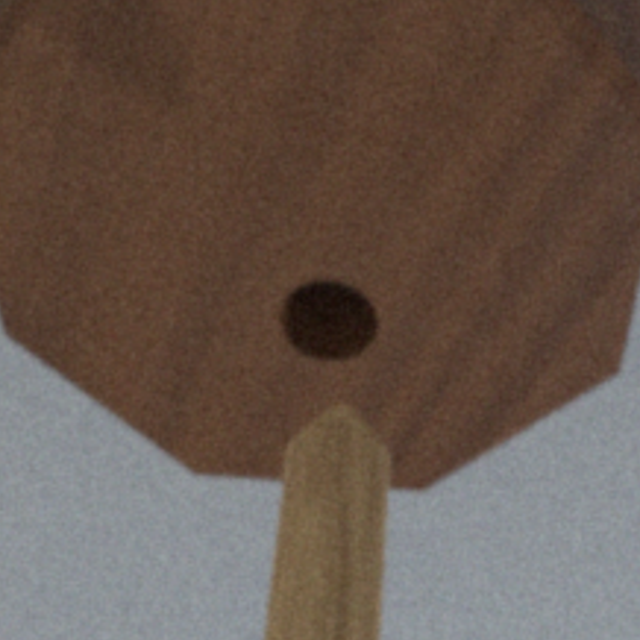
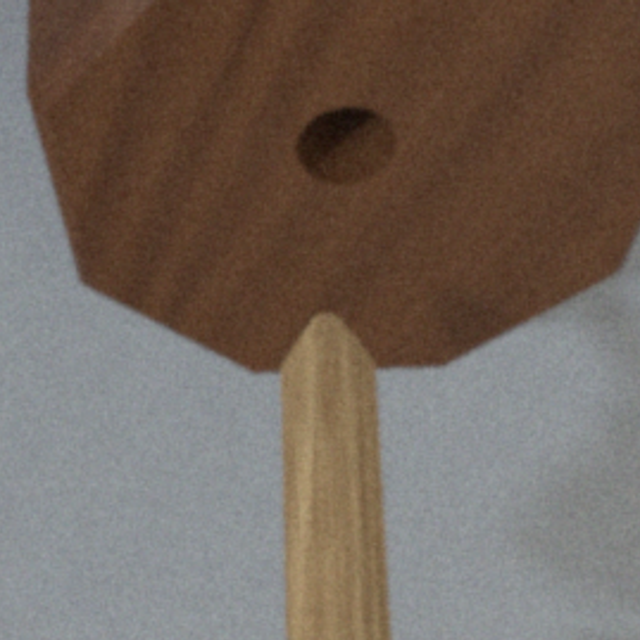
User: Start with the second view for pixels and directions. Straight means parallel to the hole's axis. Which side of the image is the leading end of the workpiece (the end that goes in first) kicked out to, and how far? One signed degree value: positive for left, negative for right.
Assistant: -3°
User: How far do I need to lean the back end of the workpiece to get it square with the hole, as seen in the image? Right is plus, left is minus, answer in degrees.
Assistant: 3°
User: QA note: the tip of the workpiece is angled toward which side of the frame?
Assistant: Right
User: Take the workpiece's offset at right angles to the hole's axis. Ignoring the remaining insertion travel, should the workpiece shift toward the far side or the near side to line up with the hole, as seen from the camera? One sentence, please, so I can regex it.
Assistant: It should shift toward the near side.
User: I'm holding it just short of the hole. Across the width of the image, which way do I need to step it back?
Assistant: To the right.
